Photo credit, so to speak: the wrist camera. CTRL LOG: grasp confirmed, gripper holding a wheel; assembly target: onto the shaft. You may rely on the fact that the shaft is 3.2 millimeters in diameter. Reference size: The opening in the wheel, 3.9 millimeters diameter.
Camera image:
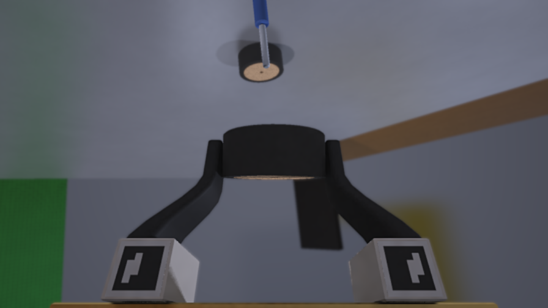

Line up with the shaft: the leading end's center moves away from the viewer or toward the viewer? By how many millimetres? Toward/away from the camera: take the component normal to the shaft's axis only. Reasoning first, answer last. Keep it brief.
Leading end at [274, 135], shaft at [266, 67]
Gap along the axis ≈ 32.3 mm
Pushed straight on, it lands at [267, 69]
Its miss has a component of 2.3 px away from the viewer
Scale that way ≈ 1.09 px/mm
Offset = 2.3 / 1.09 = 2.1 mm
Answer: 2.1 mm toward

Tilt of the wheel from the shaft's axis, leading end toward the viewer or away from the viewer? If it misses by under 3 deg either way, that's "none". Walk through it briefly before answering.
If it were straight, the wheel would be seen about 75° from end-on
It's seen about 79° from end-on
Its back end leans 79 - 75 = 4° away from the viewer, so its leading end points toward the viewer
Answer: Toward

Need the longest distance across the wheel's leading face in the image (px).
101

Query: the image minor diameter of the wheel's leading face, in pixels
21

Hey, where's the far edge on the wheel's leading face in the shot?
[275, 143]

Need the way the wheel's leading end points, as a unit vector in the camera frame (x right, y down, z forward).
[0.00, -0.99, 0.13]

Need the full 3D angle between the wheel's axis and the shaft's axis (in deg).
7
